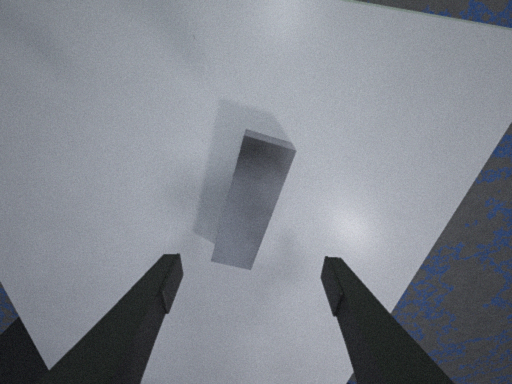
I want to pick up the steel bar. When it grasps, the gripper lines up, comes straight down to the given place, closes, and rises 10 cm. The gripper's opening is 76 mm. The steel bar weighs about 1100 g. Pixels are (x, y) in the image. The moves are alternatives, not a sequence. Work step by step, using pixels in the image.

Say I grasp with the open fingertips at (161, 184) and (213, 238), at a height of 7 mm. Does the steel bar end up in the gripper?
Way in: a finger hits the steel bar at (217, 247).
Answer: No.

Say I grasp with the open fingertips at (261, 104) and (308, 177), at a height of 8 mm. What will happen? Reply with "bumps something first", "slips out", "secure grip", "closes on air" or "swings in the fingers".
Way in: clear.
The fingers overlap it by 18 mm from their tips.
They meet a corner or a slope.
That's too steep for friction to hold.
Answer: slips out
